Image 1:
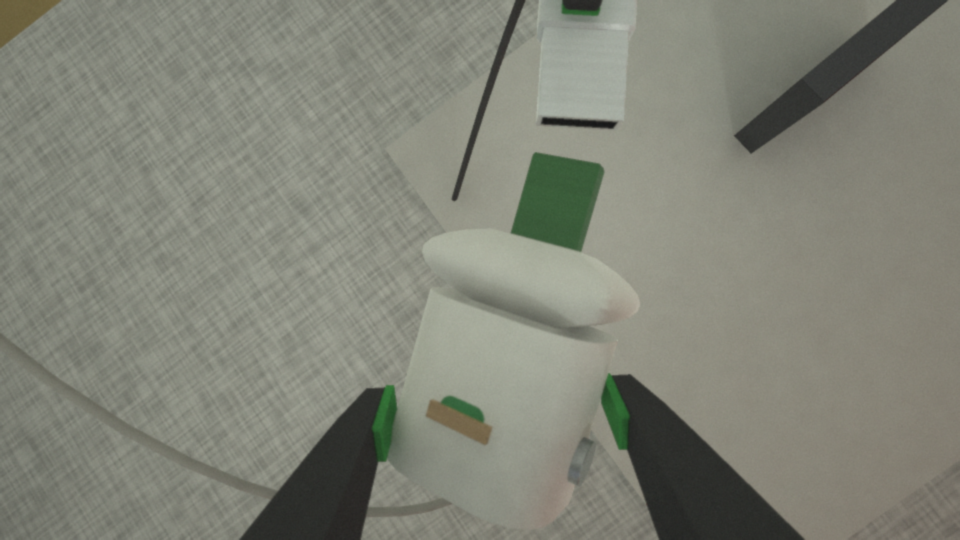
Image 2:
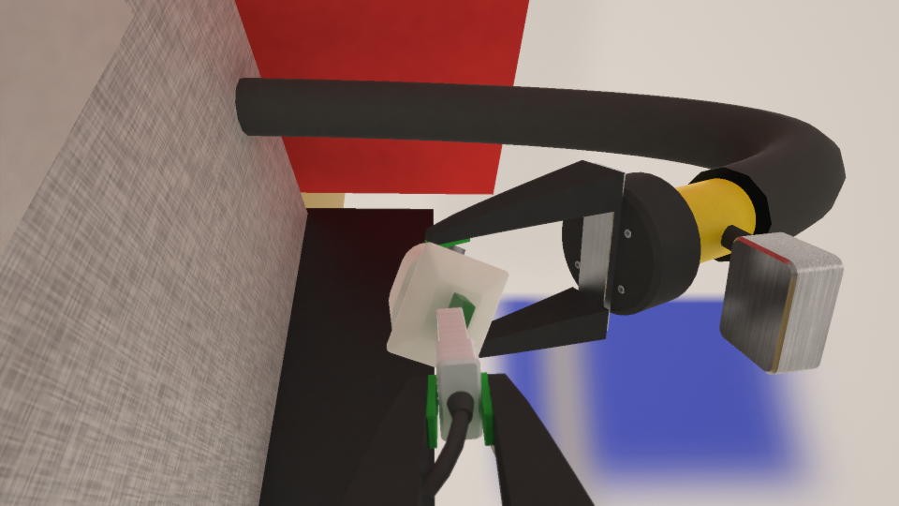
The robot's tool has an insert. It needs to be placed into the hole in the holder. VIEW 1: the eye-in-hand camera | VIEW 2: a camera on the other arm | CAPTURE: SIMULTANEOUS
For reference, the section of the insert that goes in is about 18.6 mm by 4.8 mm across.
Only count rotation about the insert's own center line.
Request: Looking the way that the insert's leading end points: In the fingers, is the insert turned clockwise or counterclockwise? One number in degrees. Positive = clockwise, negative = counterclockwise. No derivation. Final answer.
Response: -26.6
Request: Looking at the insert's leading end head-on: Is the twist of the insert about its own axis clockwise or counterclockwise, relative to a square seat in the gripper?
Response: clockwise
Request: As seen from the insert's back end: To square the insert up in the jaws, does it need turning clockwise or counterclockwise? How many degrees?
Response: 26.6 degrees clockwise
